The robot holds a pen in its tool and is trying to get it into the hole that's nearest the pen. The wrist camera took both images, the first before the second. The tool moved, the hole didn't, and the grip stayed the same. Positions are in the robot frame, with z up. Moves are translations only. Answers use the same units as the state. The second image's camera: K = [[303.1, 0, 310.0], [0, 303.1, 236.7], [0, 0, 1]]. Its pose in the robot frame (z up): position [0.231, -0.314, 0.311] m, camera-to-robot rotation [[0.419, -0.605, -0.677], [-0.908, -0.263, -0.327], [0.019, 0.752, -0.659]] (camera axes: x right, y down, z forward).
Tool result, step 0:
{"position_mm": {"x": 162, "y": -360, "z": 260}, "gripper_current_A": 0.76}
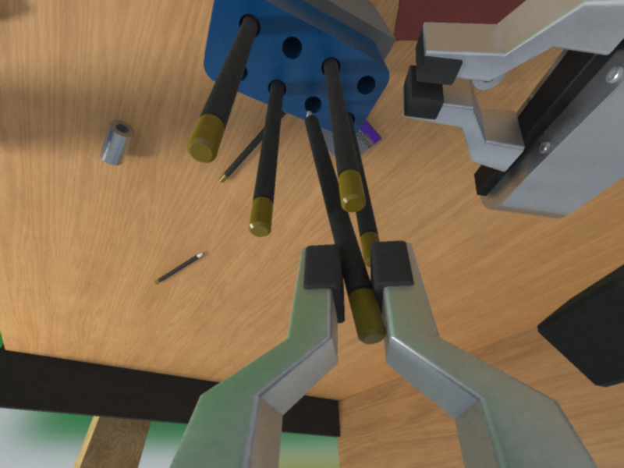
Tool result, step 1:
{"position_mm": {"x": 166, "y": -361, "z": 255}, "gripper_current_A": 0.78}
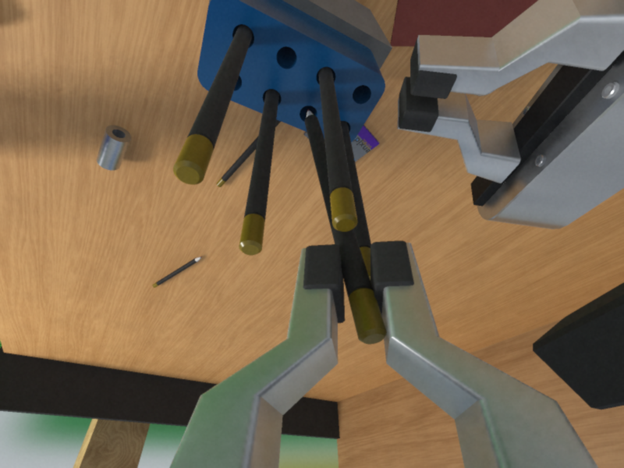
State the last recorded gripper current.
0.78 A
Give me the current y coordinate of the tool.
-361 mm
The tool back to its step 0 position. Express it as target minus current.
{"x": -4, "y": 1, "z": 5}
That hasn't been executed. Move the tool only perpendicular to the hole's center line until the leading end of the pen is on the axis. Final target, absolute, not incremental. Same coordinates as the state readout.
{"x": 163, "y": -363, "z": 255}
